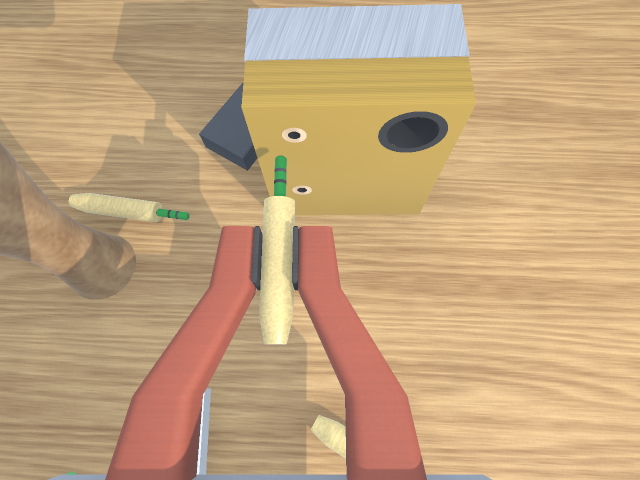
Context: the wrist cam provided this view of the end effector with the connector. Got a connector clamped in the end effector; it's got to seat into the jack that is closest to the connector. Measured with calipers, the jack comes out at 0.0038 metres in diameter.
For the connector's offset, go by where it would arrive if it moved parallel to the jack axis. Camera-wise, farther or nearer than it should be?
Farther
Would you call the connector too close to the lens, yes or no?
No
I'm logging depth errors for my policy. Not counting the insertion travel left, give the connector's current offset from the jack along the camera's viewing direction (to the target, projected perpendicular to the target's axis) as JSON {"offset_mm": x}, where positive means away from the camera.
{"offset_mm": 2.5}
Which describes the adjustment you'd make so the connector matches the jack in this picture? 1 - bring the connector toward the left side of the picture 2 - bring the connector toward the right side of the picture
2
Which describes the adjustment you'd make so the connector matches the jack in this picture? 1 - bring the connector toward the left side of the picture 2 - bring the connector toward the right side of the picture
2
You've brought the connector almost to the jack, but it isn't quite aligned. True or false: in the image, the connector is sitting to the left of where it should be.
True
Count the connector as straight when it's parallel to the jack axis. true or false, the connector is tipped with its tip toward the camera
true
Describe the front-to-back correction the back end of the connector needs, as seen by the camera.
Leaning toward the camera
